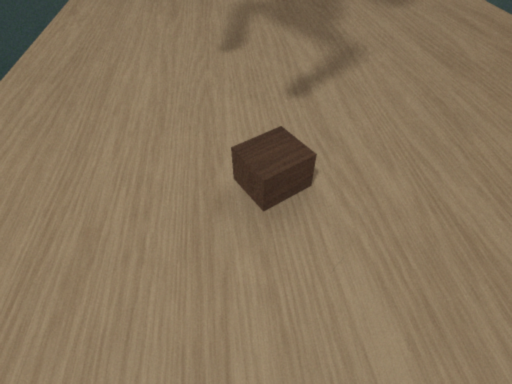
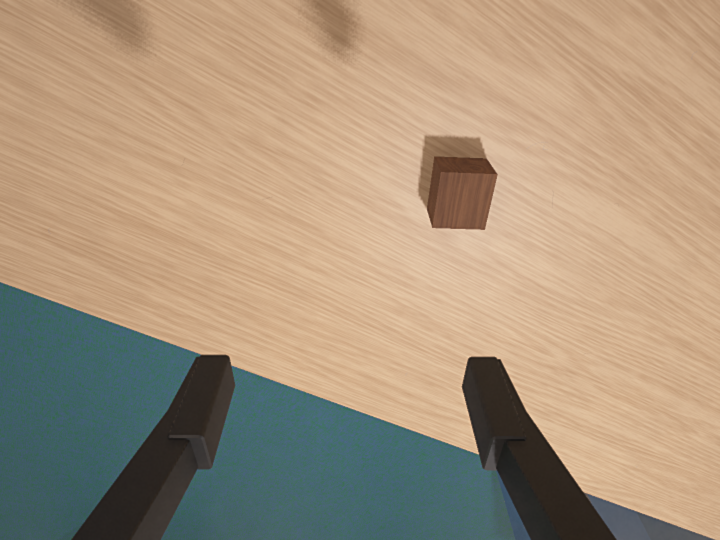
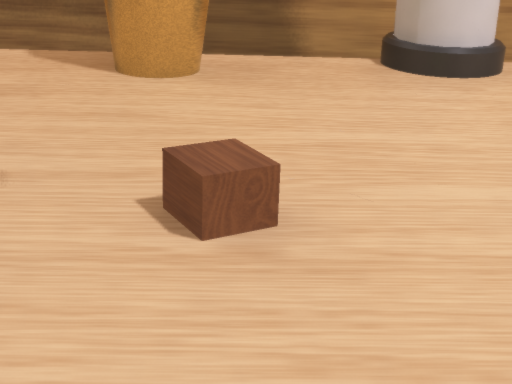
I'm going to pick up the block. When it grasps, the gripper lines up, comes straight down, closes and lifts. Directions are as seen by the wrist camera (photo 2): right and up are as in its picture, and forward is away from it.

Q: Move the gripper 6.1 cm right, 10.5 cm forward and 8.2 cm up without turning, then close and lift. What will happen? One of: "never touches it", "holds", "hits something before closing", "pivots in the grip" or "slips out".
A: holds
